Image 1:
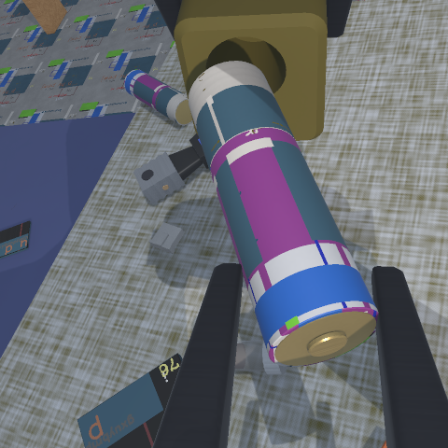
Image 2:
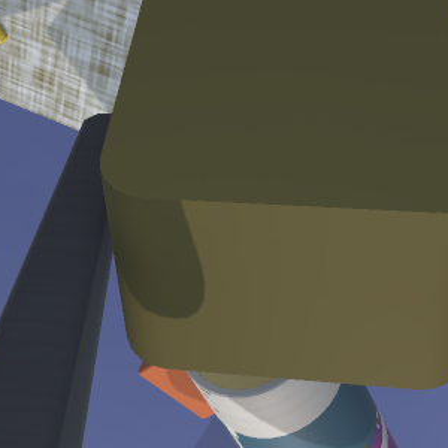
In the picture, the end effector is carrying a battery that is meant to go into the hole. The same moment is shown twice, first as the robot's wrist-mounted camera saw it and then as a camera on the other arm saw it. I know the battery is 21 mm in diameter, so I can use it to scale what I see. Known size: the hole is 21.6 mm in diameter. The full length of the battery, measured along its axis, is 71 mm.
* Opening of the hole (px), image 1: [245, 71]
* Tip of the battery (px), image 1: [227, 94]
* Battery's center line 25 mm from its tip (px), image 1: [254, 162]
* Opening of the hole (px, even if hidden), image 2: [277, 280]
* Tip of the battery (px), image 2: [248, 324]
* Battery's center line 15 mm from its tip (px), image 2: [285, 386]
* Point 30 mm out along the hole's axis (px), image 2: [277, 410]
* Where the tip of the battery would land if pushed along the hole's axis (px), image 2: [246, 279]
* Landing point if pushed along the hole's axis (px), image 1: [231, 71]
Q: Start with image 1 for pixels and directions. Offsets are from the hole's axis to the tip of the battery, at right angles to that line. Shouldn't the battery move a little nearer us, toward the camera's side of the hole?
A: Yes
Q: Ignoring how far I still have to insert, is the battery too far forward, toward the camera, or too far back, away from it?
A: It's too far back.
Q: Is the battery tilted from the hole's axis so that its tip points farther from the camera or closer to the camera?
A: Farther
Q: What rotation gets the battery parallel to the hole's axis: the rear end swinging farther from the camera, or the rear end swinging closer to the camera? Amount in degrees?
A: 4° farther
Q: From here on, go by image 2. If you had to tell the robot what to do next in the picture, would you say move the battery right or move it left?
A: I'd say move it right.
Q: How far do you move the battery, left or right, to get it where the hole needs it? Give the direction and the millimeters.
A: 4.0 mm right
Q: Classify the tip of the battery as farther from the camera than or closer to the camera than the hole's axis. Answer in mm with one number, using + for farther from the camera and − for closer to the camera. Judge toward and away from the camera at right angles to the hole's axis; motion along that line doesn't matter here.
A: 0.1
